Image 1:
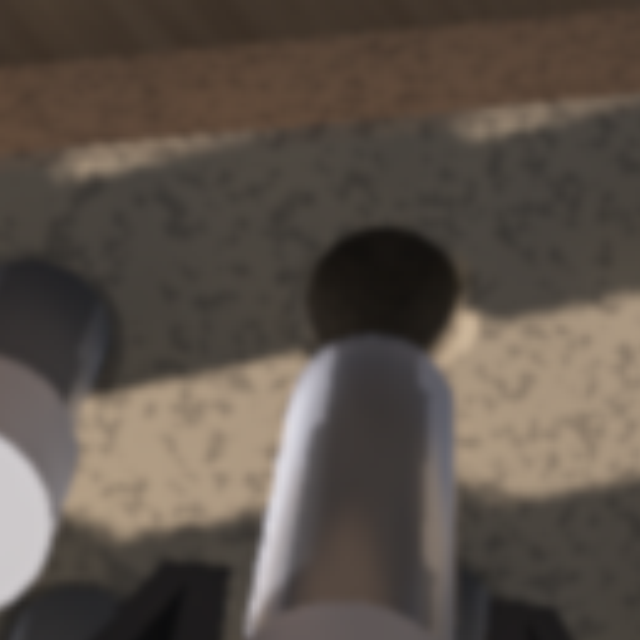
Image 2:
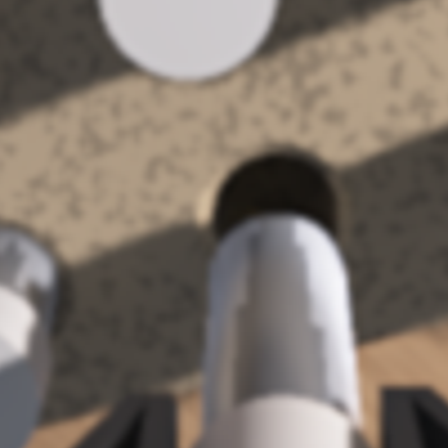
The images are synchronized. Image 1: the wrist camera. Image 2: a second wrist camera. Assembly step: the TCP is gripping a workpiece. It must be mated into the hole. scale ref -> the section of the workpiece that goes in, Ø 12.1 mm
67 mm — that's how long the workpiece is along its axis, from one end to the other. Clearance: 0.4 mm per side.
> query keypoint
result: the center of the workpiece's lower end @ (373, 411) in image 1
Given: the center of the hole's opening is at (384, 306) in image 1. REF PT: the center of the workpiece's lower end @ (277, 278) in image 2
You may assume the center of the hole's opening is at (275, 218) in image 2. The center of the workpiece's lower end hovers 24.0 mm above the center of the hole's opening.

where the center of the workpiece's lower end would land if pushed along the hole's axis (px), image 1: (385, 306)
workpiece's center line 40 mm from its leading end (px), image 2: (280, 427)
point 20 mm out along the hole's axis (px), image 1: (375, 392)
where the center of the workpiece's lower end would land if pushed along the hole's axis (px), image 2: (275, 218)
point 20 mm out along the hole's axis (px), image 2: (276, 267)

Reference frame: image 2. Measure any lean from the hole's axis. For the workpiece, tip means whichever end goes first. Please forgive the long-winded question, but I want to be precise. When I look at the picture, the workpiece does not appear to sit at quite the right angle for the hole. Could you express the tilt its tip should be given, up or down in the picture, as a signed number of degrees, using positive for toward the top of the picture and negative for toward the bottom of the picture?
-2°
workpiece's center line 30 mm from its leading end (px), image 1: (358, 564)
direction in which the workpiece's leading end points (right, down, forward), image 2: [0.04, -0.30, 0.95]
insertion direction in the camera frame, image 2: [0.04, -0.27, 0.96]

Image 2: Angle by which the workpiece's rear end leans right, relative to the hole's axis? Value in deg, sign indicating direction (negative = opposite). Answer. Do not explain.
0

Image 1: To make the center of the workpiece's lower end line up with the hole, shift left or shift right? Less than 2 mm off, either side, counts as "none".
none
